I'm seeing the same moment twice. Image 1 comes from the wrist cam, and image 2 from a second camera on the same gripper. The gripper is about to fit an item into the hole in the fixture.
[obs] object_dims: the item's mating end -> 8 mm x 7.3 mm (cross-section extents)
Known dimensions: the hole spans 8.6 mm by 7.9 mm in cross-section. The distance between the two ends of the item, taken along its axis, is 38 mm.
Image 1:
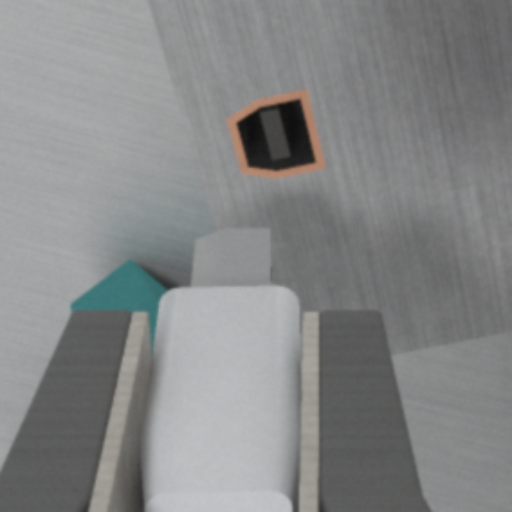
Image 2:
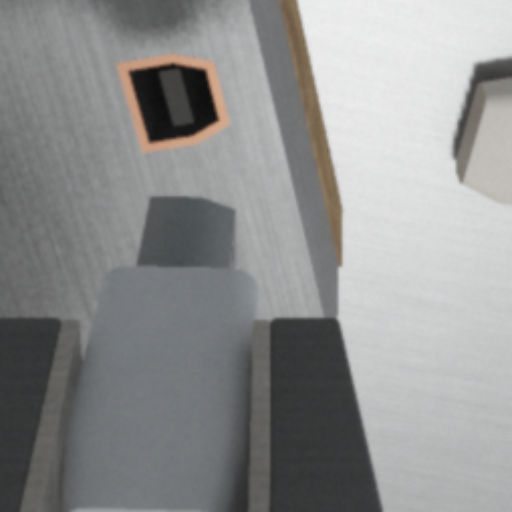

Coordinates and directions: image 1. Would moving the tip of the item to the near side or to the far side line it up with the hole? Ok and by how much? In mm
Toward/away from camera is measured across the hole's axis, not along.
1 mm to the near side
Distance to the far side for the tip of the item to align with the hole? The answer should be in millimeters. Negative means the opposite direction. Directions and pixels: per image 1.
-1
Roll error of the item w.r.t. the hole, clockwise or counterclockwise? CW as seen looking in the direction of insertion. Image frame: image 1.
Clockwise
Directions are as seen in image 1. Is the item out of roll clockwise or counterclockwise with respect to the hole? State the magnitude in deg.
11.9 degrees clockwise
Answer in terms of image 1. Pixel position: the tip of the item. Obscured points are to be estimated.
[234, 262]
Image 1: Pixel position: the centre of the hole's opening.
[275, 138]
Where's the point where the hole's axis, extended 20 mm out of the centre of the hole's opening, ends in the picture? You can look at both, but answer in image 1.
[278, 227]
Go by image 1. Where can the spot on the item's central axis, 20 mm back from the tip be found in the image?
[227, 387]
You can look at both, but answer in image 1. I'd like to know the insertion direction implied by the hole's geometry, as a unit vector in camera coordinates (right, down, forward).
[-0.05, -0.48, 0.88]
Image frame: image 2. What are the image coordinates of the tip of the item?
[194, 234]
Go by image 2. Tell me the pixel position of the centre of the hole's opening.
[175, 101]
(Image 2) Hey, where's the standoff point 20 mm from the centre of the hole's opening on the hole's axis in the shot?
[151, 203]
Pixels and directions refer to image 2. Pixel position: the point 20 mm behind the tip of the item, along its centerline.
[172, 383]
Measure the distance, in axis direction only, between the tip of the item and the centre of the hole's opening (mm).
26
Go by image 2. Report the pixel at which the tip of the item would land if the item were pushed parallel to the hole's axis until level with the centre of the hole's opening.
[218, 98]
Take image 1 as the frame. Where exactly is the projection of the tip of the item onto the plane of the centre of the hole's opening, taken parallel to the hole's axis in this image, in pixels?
[236, 142]
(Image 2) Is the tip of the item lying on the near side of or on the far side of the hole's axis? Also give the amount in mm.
1 mm to the near side
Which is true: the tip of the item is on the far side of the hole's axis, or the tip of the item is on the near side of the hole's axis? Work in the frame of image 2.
Near side
